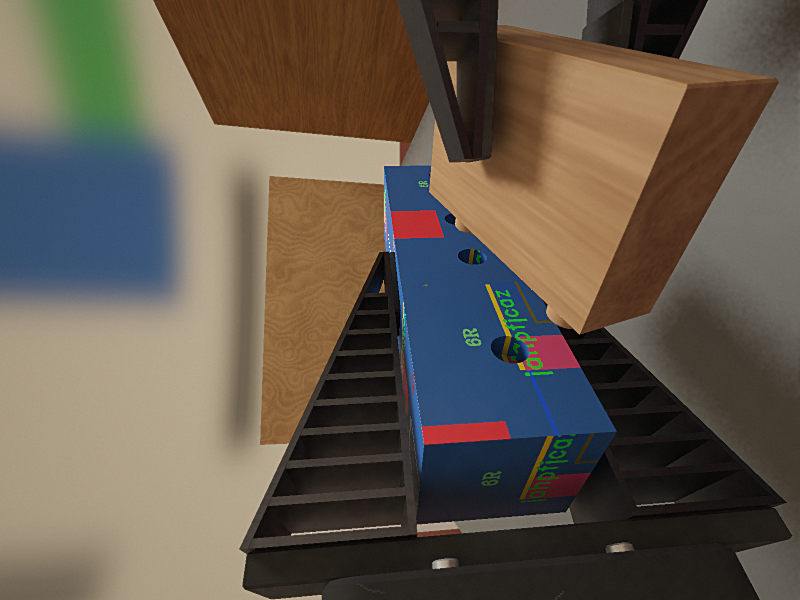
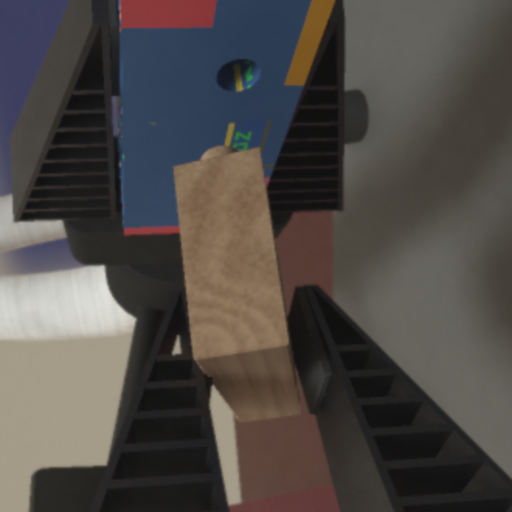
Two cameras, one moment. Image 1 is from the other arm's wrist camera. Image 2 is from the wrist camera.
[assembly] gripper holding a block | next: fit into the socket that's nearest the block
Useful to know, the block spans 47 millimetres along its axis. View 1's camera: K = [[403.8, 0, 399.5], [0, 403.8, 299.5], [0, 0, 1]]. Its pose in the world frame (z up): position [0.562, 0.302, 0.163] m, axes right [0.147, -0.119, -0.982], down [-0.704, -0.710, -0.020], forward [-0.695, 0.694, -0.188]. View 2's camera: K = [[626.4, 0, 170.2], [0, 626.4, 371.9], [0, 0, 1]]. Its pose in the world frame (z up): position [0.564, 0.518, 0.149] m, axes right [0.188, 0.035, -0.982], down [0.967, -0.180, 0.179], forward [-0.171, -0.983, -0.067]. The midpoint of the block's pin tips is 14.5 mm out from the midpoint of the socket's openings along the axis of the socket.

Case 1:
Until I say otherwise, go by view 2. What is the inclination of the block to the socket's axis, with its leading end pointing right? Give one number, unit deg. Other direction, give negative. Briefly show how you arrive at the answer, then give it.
Leading end at [233, 205]
30 mm back along its center line: [249, 319]
If it were straight, that would be at [247, 319]
The difference has a component of 1.7 px right
At about 4.37 px/mm, that's 1.7 / 4.37 = 0.4 mm
Its tail end leans asin(0.4 / 30) = 1° that way, so its leading end points left
Answer: -1
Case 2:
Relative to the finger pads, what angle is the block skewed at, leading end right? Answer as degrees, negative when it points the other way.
-1
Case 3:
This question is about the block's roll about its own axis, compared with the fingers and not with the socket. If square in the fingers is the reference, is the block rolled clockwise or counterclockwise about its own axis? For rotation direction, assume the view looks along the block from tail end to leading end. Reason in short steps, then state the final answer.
Across its leading end, its midline runs from [217, 208] to [250, 201]
Square in the fingers, that would run from [217, 206] to [250, 204]
So it's rolled about 17° counterclockwise
Answer: Counterclockwise
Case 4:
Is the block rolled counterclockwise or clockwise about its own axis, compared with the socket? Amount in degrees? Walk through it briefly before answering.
Across its leading end, its midline runs from [217, 208] to [250, 201]
Matched to the socket, that would run from [217, 206] to [250, 204]
So it's rolled about 17° counterclockwise
Answer: Counterclockwise, 17°
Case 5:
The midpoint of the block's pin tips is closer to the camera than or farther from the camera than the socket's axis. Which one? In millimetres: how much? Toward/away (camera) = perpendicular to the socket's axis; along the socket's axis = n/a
Farther, 6.2 mm
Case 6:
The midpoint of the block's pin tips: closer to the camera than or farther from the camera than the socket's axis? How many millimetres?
Farther, 6.2 mm
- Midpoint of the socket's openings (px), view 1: [488, 296]
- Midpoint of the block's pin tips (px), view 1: [510, 265]
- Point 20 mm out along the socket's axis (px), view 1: [500, 235]
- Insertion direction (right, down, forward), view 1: [-0.02, 0.77, 0.63]
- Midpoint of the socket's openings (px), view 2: [223, 139]
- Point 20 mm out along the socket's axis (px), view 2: [232, 212]
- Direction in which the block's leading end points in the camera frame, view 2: [-0.09, -0.96, 0.28]
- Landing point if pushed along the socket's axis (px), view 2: [227, 154]
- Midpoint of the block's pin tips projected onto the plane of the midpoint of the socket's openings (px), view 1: [500, 309]
